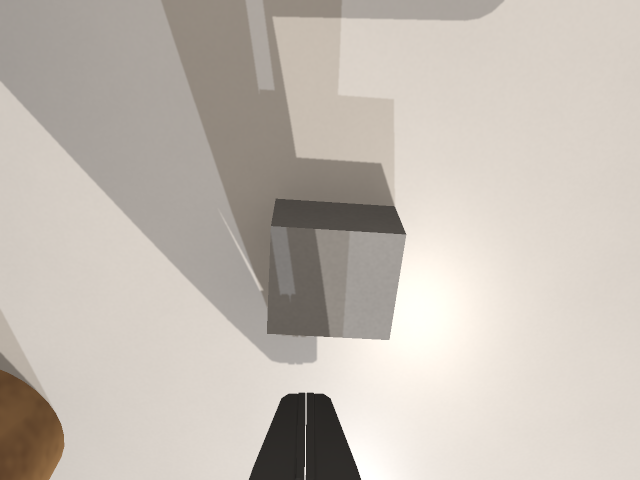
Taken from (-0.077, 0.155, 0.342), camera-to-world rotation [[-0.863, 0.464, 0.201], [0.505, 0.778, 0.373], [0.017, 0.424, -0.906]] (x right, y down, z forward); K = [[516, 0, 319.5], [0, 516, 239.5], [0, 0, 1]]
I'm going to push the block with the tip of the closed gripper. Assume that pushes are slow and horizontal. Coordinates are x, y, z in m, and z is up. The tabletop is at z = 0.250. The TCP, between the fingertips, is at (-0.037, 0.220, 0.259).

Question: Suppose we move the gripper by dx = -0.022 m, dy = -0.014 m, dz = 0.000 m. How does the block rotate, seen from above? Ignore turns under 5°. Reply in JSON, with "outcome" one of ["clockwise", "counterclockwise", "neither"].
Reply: {"outcome": "counterclockwise"}

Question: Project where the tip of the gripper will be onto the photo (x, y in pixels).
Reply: (364, 306)

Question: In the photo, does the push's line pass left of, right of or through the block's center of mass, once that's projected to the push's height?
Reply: Right of it
